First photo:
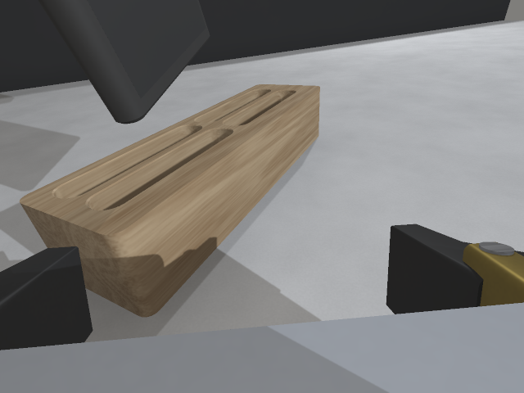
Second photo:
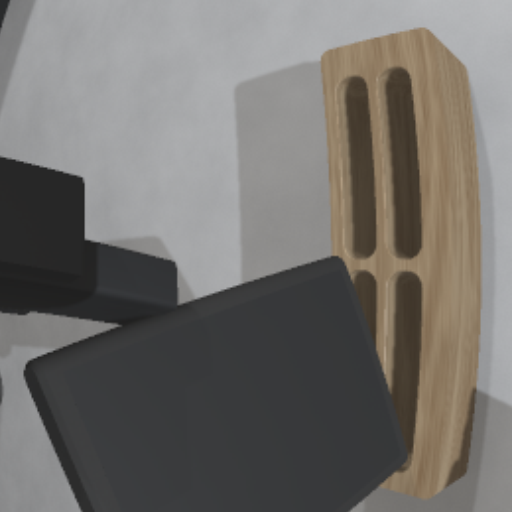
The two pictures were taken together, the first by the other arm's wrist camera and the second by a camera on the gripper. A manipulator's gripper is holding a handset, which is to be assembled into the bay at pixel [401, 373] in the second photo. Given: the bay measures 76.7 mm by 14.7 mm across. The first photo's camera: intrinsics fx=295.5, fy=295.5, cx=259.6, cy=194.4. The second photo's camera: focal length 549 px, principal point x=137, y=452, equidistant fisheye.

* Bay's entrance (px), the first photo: x=174, y=159
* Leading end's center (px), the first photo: x=173, y=72
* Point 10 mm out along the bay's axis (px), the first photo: x=168, y=136
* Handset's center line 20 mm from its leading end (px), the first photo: x=147, y=11
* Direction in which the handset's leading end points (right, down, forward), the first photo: [0.23, 0.70, 0.67]
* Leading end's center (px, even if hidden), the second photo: x=369, y=361
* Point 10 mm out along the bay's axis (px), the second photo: x=389, y=375
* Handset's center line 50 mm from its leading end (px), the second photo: x=271, y=419
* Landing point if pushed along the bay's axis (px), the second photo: x=411, y=356
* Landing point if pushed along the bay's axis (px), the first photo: x=191, y=153

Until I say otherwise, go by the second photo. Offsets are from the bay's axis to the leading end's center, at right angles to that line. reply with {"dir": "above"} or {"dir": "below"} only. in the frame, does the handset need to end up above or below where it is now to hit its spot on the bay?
{"dir": "below"}

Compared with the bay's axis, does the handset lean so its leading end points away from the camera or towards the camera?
Towards

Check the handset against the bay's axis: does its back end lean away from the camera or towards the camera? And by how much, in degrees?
Away, 6 degrees

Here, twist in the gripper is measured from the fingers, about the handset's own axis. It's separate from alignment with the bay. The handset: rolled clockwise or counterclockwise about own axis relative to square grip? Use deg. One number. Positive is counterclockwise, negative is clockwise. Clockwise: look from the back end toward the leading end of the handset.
-1

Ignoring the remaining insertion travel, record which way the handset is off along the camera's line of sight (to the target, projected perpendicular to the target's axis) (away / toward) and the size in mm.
Toward, 5.3 mm

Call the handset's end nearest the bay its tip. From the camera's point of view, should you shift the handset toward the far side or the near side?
The far side

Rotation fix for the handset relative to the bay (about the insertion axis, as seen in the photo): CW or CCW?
CW

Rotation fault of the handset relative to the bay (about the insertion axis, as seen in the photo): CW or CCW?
CCW

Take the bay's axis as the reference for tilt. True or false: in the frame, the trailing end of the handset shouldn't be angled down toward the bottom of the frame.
True

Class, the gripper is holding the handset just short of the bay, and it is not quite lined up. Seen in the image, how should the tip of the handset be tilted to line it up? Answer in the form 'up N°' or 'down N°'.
down 13°

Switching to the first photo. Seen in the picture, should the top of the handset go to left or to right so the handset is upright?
right

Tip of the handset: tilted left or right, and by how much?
Right by 12°
